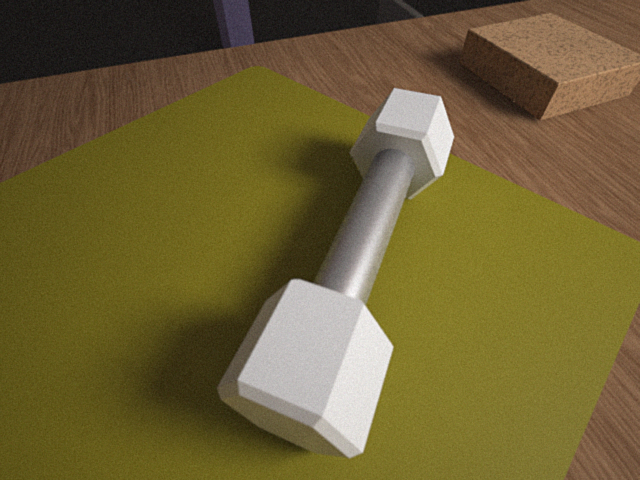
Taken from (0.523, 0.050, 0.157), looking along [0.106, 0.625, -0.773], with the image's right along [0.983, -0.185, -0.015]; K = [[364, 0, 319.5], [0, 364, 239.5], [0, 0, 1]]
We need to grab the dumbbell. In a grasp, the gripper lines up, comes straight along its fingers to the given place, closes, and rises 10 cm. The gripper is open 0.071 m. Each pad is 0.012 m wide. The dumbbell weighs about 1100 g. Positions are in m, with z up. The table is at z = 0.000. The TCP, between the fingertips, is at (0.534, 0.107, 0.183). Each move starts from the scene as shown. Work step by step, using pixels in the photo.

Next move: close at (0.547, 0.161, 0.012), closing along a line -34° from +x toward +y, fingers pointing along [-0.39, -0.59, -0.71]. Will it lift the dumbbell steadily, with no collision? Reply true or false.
Open fingertips: (267, 228) and (397, 270)
Their height above the table: 0.012 m
Way in: clear.
The fingers overlap it by 0.039 m from their tips.
Width at the pads: 0.023 m
Once gripped, the pads press on it head-on.
Weight: about 1100 g
Center of mass: (366, 229)
The pads can hold that.
Answer: true

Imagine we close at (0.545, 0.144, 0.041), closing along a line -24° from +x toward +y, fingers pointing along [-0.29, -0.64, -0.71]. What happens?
Open fingertips: (252, 223) and (420, 253)
Their height above the table: 0.041 m
Way in: clear.
Between the pads: nothing. They close 0.003 m to the side of it.
Answer: The fingers miss it, and close on air.

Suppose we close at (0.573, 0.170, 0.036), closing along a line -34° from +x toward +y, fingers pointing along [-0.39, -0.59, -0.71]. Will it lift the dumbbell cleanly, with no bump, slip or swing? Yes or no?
Open fingertips: (310, 174) and (454, 213)
Their height above the table: 0.036 m
Way in: clear.
The fingers overlap it by 0.004 m from their tips.
They meet a corner or a slope.
That's too steep for friction to hold.
Answer: No
